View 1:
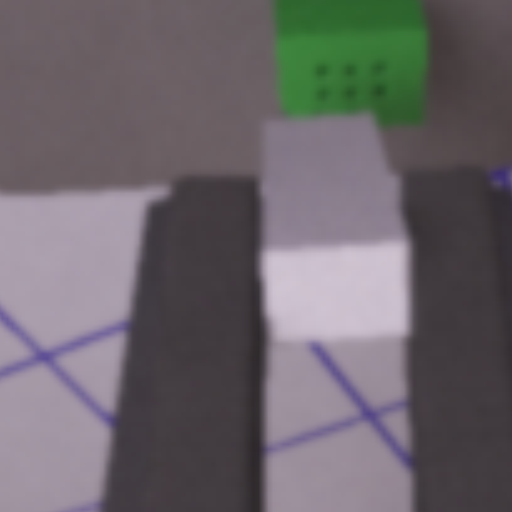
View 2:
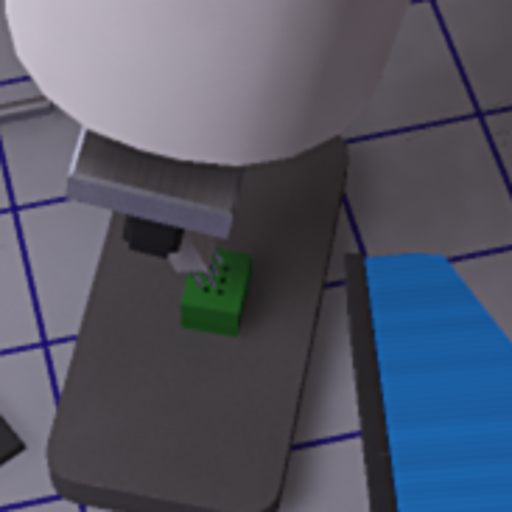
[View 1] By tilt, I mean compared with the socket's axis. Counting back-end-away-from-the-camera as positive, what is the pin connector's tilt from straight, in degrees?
-21 degrees
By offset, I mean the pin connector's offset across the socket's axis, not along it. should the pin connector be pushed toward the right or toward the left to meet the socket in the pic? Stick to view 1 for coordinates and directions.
toward the right
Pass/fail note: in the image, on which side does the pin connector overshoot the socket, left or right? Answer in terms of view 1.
Left
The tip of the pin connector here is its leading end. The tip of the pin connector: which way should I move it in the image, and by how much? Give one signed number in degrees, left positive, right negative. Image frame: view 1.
-2°
